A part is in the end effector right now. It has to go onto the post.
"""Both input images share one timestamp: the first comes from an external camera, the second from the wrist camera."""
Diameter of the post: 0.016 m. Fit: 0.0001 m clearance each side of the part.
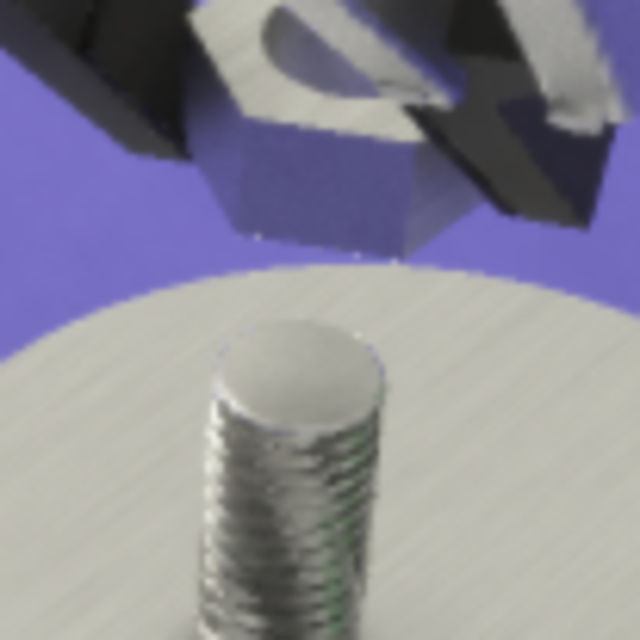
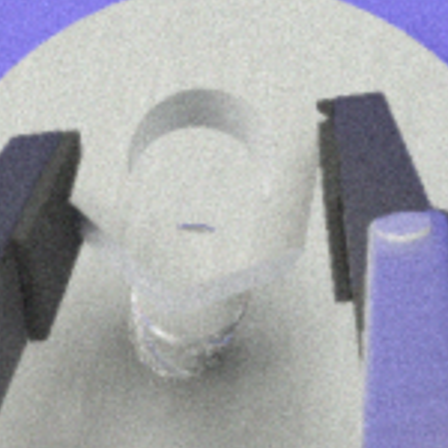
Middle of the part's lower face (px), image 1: x=342, y=161
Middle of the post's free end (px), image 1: x=300, y=372
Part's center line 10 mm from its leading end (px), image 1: x=351, y=73
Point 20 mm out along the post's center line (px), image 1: x=315, y=203
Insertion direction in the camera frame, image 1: [-0.08, 0.76, 0.65]
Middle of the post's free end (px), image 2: x=191, y=281
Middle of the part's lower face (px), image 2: x=196, y=192
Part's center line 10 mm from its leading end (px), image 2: x=201, y=167
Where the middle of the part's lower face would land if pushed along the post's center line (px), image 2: x=187, y=233
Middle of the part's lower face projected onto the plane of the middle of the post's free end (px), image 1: x=326, y=331
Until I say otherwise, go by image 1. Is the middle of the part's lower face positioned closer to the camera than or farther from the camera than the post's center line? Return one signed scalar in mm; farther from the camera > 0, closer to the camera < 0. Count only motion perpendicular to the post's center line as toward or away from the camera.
6.0
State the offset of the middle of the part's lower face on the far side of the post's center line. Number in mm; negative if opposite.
6.0
